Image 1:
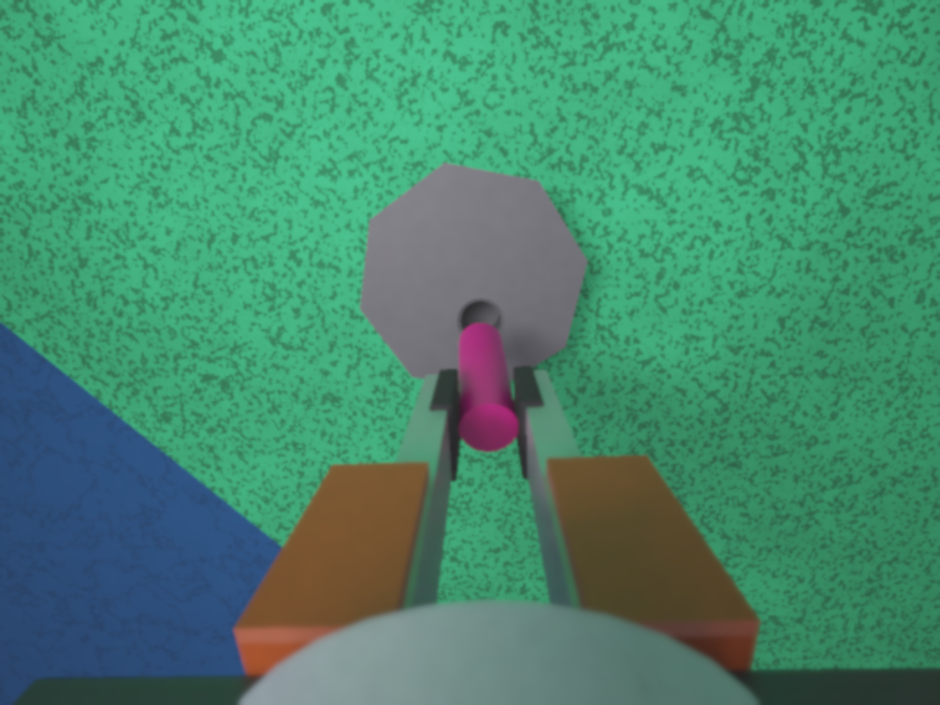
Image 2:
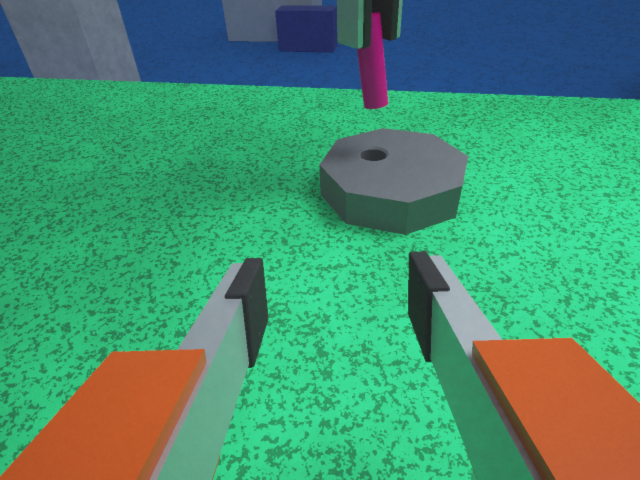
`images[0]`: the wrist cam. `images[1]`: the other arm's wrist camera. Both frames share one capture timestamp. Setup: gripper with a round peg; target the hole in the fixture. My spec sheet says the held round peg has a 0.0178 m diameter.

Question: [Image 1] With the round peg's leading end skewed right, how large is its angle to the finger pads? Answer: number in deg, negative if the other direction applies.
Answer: -2
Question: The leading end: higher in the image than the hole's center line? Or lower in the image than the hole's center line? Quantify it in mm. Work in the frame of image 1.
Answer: 1 mm higher
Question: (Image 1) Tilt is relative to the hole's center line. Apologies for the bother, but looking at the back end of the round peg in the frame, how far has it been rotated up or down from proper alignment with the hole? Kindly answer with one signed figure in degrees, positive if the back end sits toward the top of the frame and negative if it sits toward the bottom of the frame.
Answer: -10°
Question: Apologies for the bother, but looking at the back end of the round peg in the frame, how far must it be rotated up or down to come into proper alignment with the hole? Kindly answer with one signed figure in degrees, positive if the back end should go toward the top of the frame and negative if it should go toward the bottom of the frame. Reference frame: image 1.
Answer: +10°
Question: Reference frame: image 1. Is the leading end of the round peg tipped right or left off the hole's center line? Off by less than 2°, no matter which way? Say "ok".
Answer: left
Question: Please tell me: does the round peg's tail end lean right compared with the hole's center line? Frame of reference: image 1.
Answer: yes
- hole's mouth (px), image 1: [480, 321]
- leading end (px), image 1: [480, 342]
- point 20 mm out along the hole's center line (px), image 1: [480, 331]
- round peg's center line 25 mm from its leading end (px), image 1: [483, 372]
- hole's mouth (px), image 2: [373, 153]
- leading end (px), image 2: [376, 105]
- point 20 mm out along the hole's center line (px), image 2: [374, 129]
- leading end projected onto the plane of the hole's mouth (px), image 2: [373, 153]
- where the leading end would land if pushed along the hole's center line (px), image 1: [480, 320]
